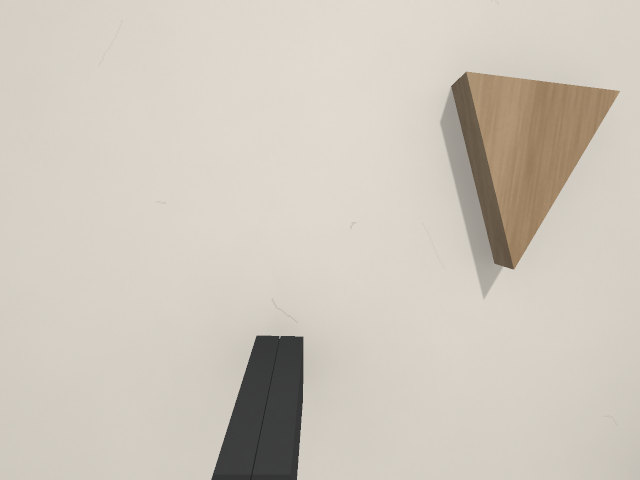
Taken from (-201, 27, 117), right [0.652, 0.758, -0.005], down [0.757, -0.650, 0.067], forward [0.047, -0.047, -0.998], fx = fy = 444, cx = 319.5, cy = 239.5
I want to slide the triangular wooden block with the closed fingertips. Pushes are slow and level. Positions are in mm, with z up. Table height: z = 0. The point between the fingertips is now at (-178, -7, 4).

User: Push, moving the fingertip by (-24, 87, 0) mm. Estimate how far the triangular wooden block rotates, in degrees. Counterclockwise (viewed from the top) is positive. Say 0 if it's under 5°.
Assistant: -30

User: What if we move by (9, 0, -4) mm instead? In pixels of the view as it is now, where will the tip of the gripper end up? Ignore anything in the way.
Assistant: (304, 385)
